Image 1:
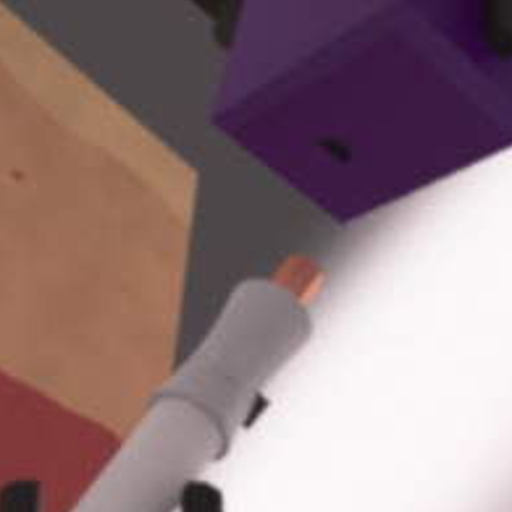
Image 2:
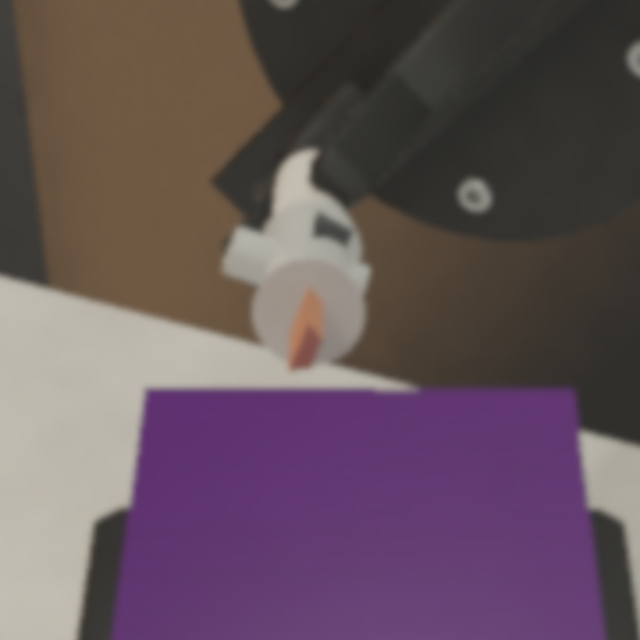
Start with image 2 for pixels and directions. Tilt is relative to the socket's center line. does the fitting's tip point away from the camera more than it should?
no
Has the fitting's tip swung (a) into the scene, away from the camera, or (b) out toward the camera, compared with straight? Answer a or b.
b
